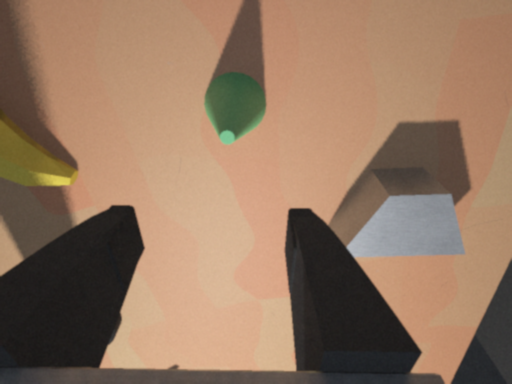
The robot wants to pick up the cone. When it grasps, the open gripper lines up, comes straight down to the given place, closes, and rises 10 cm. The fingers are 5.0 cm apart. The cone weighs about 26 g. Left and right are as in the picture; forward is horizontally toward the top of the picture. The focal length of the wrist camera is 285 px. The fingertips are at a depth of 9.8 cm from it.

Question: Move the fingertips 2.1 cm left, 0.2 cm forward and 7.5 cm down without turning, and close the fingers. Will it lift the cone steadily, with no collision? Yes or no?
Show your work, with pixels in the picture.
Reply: Open fingertips: [148, 140] and [237, 141]
Their height above the table: 3.7 cm
Way in: a finger hits the cone at [235, 138].
Answer: No
